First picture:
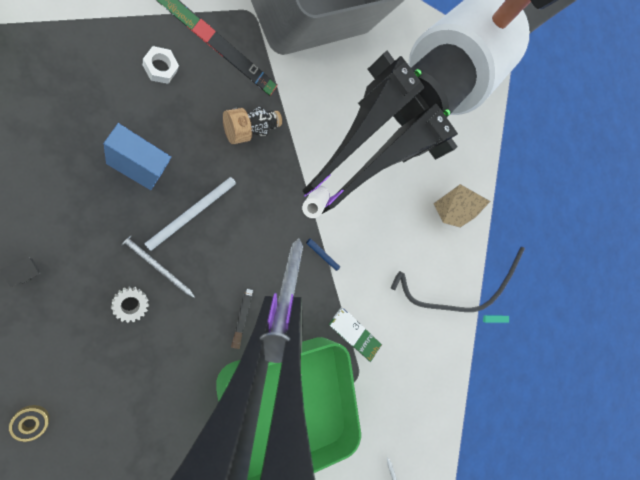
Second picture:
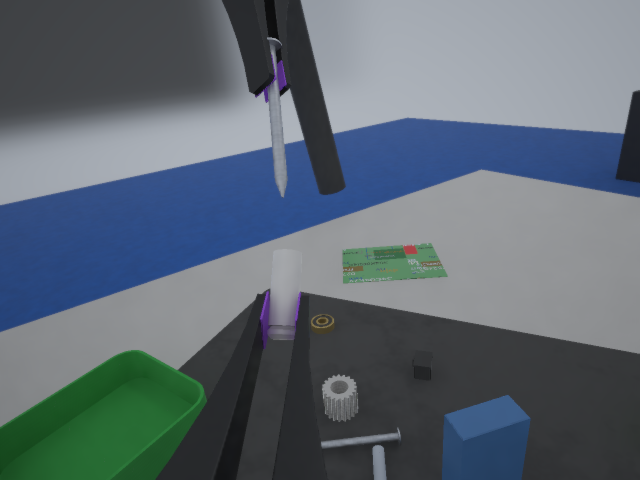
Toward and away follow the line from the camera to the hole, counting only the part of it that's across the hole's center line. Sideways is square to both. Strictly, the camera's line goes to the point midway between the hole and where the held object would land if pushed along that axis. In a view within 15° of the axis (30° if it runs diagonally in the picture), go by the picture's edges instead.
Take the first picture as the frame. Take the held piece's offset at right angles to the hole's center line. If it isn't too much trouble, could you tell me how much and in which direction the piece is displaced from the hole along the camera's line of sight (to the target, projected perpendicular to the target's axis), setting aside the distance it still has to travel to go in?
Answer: 9 mm away from the camera
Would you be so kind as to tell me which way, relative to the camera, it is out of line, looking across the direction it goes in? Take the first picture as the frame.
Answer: Away from the camera
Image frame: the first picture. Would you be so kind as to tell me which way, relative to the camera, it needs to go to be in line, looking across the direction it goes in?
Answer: Toward the camera
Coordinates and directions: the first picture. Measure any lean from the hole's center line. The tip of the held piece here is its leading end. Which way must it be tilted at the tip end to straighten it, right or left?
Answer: right
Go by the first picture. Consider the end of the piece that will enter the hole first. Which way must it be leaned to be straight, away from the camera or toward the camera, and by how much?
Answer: Away from the camera, 3°
